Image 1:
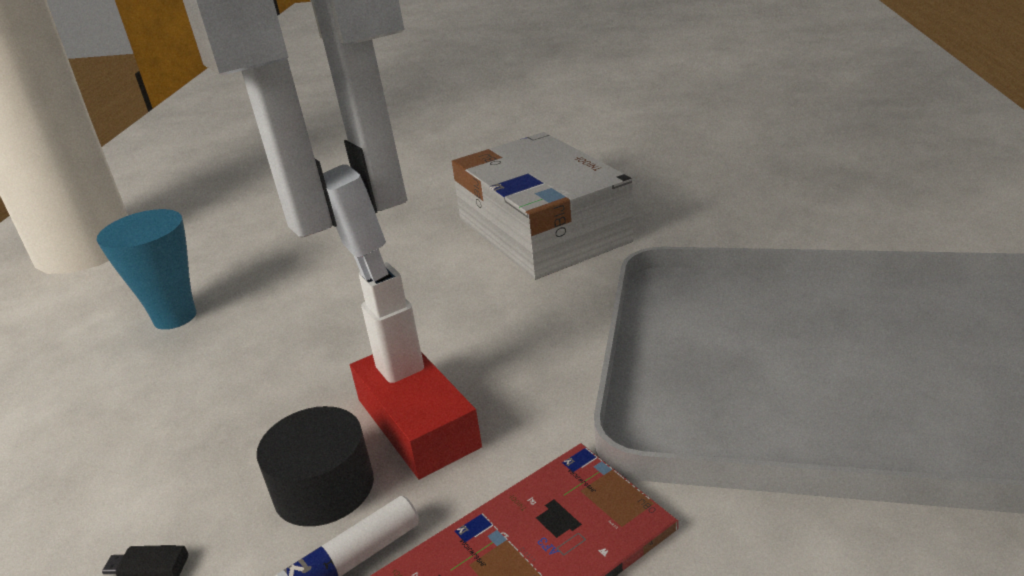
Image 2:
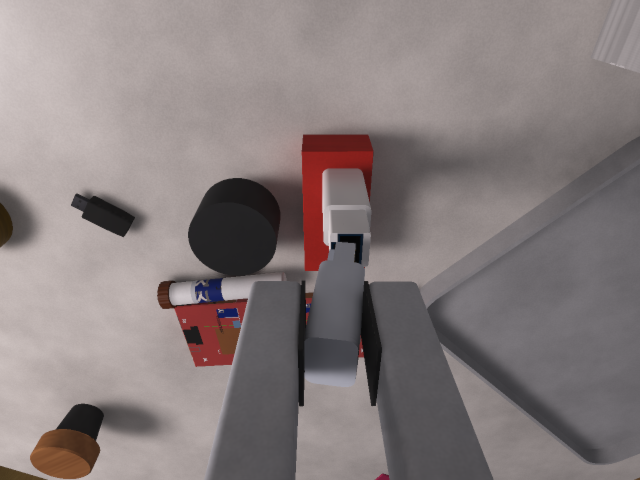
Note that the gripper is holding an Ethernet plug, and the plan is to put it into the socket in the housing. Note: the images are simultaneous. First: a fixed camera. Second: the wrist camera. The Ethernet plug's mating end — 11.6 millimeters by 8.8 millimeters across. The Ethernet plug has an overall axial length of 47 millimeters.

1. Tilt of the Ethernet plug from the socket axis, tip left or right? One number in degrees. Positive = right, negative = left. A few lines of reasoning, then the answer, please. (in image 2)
Tip at [345, 256]
30 mm back along its center line: [336, 317]
If it were straight, that would be at [351, 317]
The difference has a component of 14.8 px left
At about 3.51 px/mm, that's 14.8 / 3.51 = 4.2 mm
Its rear end leans asin(4.2 / 30) = 8° that way, so its tip points right
Final answer: +8
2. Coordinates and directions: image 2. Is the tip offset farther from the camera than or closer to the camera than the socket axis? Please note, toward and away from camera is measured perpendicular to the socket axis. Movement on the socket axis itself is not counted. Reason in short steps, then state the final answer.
Image 2: tip at [345, 256], socket at [349, 250]
Image 1: tip at [376, 272], socket at [379, 273]
Let g be the gap along the axis, d the offset away from image 2's camera, and s the offset to the right in image 2
s ≈ -1.8 mm
In image 2 it looks 1.8 mm out along the axis: 0.58 g + 0.82 d + 0.01 s = 1.8
In image 1 it looks 0.8 mm out along the axis: 0.87 g - 0.45 d + 0.21 s = 0.8
Solving: g = 1.8 mm, d = 0.9 mm
Final answer: Farther
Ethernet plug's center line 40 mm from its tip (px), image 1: [343, 191]
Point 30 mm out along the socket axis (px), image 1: [365, 210]
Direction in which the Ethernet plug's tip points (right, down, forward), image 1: [0.21, 0.79, 0.58]
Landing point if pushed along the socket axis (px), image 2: [344, 252]
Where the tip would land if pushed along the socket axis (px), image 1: [376, 276]
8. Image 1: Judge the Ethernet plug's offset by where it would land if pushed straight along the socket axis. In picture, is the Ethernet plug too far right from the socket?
No
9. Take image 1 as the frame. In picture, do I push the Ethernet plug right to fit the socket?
Yes
